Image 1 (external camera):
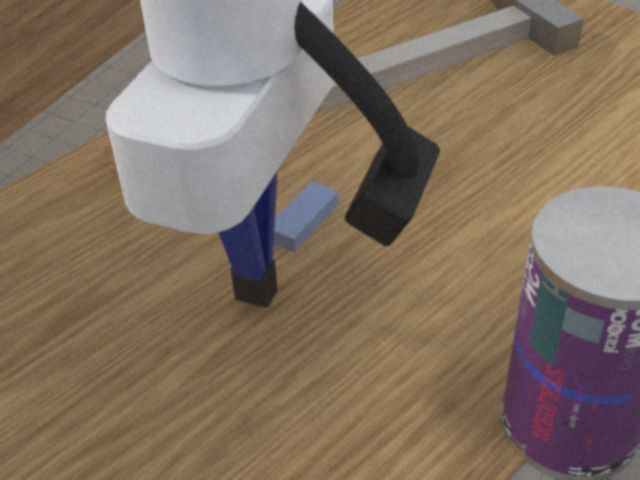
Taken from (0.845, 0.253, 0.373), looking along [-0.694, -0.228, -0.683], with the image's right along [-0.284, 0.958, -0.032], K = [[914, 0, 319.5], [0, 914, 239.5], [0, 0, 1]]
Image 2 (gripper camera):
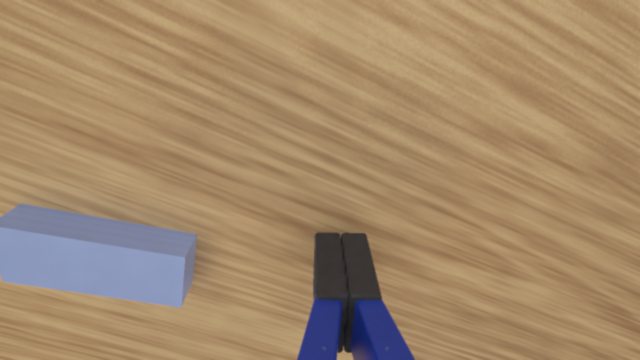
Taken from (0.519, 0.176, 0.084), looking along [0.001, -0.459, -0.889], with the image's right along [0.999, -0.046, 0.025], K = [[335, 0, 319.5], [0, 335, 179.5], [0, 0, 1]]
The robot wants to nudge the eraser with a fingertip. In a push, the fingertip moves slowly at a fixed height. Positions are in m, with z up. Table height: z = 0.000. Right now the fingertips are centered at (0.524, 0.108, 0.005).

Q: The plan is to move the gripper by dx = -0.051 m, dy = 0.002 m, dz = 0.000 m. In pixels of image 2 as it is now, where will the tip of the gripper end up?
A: (168, 263)

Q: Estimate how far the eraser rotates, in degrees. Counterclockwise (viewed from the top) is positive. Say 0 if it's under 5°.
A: 0

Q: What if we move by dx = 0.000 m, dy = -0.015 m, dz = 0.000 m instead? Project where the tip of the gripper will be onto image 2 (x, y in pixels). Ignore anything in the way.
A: (339, 296)
